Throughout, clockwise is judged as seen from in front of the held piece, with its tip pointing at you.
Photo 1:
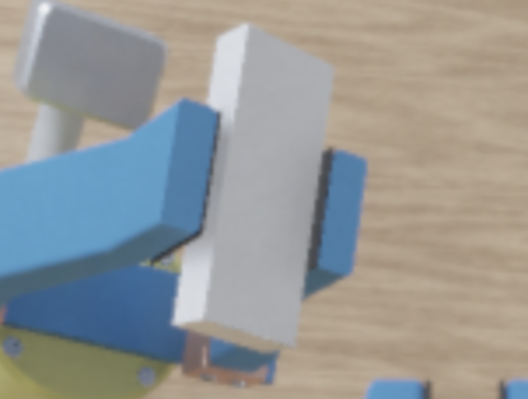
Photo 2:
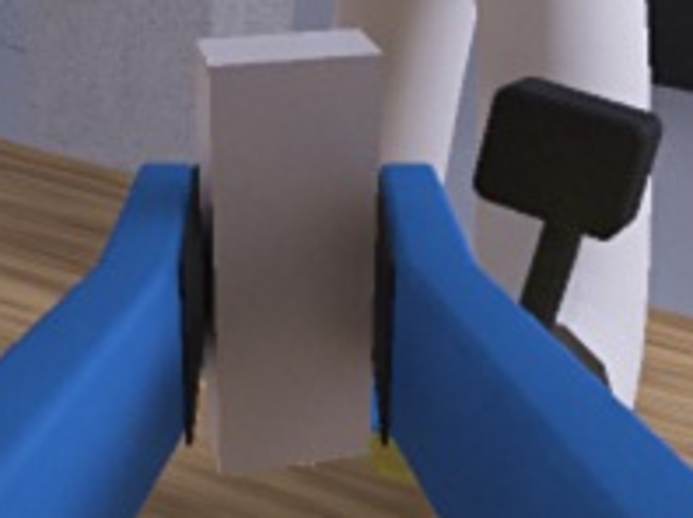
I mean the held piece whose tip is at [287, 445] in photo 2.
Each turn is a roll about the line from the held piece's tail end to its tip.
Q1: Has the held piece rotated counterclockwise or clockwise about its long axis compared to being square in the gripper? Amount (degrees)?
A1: clockwise, 13°
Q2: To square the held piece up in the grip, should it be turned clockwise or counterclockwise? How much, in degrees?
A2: counterclockwise, 13°
